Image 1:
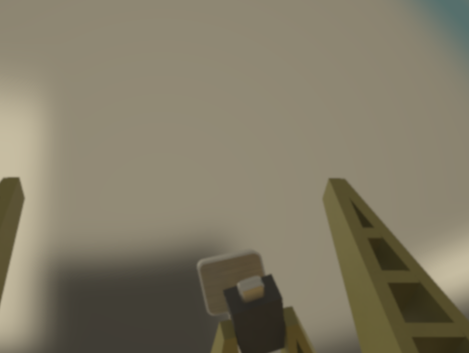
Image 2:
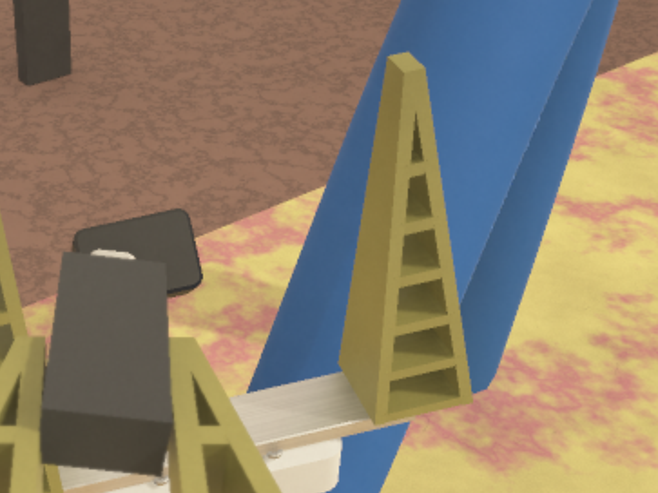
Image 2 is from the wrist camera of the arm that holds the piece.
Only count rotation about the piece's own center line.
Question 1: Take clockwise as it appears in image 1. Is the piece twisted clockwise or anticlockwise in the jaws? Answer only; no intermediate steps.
anticlockwise
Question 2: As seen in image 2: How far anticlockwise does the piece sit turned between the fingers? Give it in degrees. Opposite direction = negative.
-5.8
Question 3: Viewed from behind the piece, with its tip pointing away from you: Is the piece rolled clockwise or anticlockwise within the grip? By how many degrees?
5.8° clockwise
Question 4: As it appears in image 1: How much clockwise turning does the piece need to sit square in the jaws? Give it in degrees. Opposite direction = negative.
5.8
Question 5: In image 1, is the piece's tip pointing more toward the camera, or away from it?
toward
